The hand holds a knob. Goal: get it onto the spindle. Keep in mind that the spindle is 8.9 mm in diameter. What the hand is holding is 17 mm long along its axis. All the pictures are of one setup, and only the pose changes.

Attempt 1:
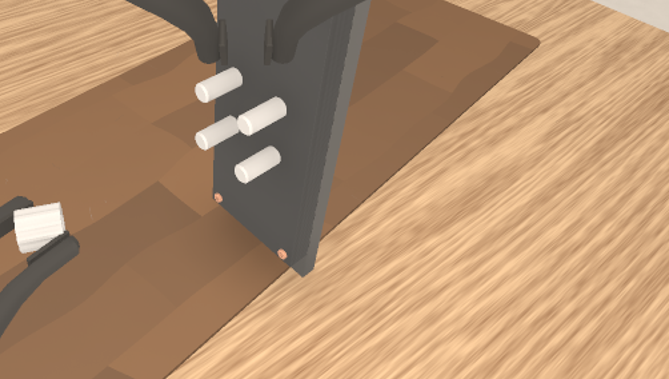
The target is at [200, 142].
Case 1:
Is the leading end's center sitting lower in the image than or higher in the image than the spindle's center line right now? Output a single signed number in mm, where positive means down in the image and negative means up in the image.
2.7
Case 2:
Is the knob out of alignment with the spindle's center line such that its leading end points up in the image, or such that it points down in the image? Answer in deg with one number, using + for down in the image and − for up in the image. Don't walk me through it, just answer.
18
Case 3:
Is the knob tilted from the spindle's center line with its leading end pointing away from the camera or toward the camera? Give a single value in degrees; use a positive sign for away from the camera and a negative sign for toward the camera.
-18

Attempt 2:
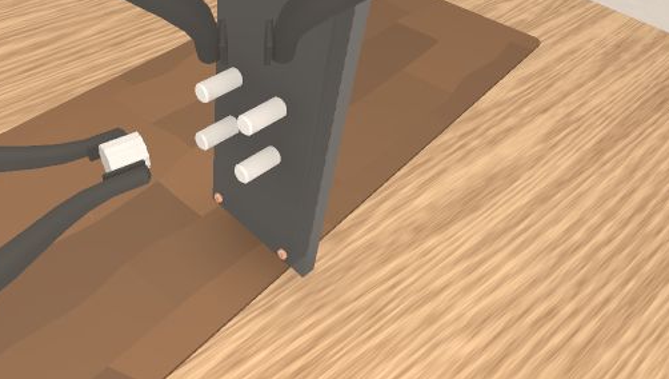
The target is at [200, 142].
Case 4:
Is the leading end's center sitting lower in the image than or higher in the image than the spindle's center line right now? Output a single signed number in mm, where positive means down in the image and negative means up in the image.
-8.7
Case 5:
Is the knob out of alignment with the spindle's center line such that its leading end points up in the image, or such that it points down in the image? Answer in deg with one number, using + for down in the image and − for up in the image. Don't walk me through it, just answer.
7
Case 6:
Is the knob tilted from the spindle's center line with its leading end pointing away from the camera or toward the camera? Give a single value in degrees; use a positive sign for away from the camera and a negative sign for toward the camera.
-10

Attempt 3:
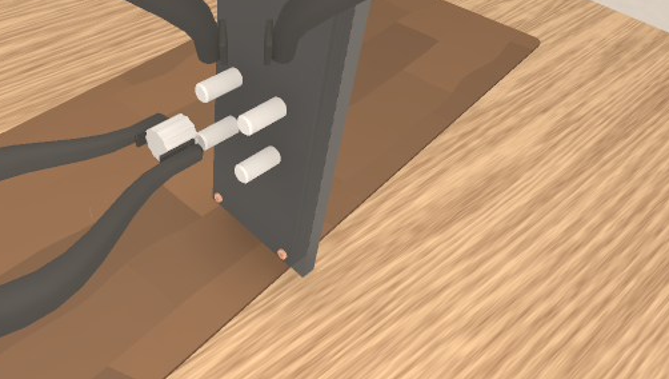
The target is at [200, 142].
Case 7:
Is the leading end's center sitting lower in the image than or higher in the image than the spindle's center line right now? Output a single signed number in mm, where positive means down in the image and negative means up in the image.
-7.4
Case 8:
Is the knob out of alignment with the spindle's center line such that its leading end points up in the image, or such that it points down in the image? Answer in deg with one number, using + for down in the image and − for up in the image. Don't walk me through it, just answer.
0
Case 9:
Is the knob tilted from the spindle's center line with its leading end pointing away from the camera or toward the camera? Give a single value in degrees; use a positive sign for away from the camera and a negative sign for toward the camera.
0

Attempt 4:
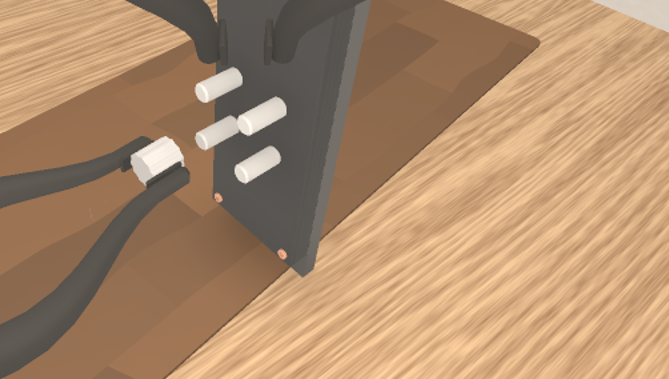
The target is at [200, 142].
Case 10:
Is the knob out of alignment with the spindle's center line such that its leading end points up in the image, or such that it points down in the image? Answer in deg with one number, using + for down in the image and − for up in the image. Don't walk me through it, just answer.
-3
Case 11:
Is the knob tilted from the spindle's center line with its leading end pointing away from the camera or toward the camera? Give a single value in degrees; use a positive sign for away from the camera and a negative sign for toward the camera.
0

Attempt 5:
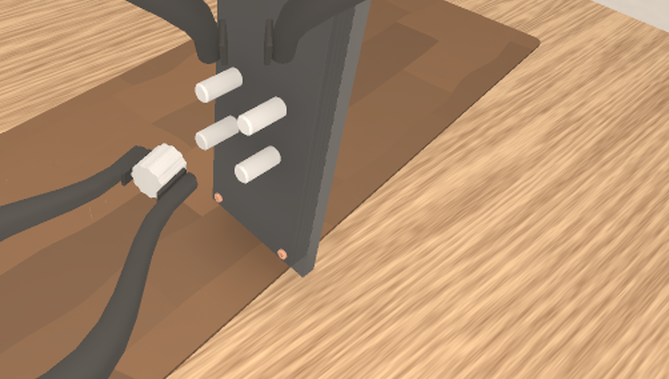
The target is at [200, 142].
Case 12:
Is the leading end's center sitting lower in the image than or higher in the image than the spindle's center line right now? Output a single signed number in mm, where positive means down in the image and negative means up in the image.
1.0
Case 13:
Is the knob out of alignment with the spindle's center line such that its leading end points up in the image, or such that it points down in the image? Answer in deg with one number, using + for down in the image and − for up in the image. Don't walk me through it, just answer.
-12
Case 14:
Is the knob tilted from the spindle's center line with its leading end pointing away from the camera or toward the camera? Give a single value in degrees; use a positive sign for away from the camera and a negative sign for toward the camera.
11

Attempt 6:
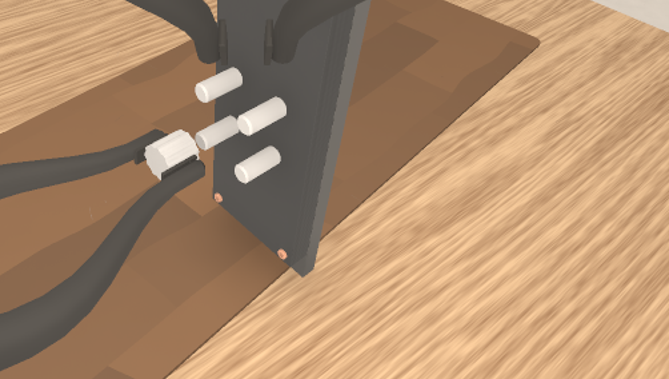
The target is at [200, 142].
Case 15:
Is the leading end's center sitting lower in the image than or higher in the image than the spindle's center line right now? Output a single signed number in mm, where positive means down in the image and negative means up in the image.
-1.0
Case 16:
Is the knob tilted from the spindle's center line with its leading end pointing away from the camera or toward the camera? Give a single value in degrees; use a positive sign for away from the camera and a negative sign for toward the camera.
4

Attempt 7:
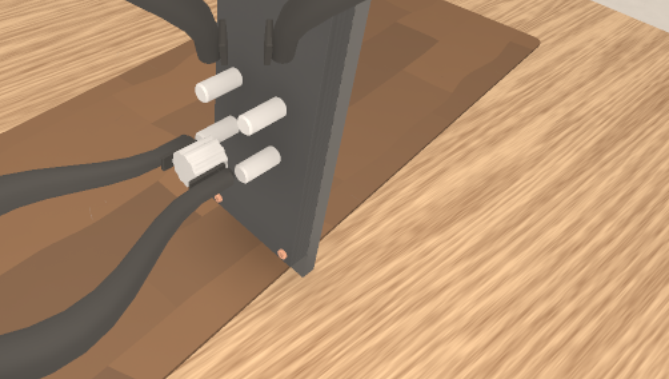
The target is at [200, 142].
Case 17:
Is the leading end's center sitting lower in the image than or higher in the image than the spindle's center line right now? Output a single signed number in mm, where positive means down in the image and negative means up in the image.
7.8
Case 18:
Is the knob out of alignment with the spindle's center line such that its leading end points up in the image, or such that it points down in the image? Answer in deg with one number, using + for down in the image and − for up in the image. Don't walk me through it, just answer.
1
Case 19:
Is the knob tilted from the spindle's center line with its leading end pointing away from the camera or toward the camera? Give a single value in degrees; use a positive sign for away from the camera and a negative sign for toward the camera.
-1

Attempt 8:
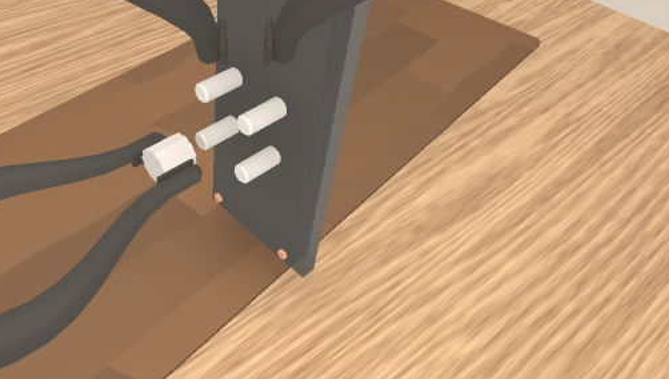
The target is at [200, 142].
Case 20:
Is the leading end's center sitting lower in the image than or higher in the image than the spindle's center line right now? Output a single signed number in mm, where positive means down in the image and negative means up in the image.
0.0
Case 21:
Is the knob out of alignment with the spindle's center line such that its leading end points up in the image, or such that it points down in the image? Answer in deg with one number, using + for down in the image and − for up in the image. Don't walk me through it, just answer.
0
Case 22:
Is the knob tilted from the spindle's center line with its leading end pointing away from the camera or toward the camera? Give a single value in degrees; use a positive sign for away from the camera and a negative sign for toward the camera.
0
